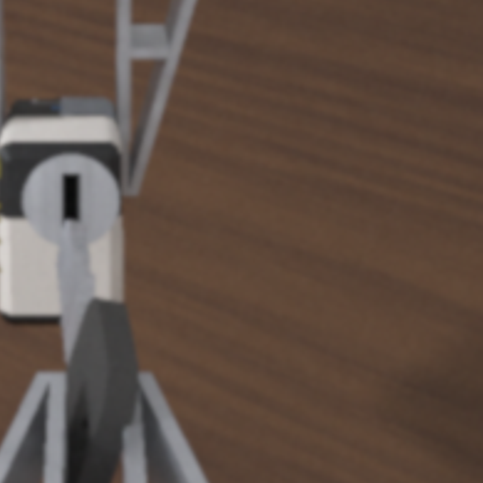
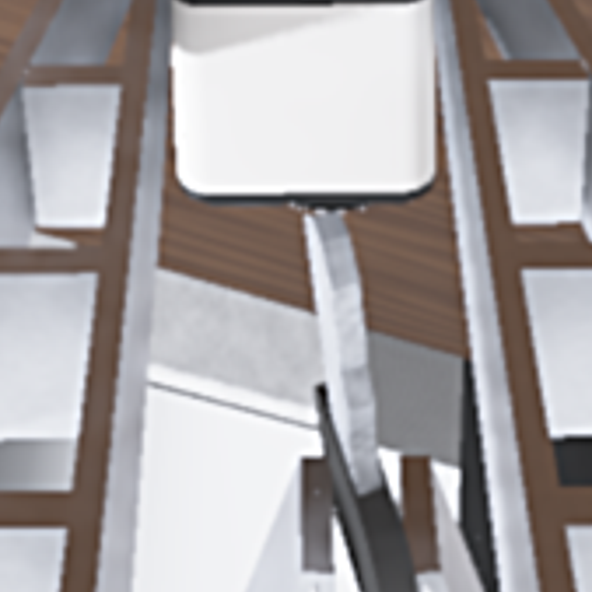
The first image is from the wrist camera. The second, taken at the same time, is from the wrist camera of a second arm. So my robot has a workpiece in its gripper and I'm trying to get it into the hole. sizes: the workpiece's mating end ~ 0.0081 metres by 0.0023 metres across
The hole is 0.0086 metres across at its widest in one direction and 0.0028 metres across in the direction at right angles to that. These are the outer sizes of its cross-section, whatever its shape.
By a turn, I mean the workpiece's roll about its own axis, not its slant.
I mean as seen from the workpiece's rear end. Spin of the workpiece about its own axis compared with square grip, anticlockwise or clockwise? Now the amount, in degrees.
16° clockwise
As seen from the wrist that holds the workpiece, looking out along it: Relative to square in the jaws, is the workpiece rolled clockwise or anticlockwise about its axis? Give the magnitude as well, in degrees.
16° clockwise
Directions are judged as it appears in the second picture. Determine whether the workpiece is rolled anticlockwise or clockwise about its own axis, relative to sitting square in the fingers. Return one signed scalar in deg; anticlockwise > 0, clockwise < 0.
16
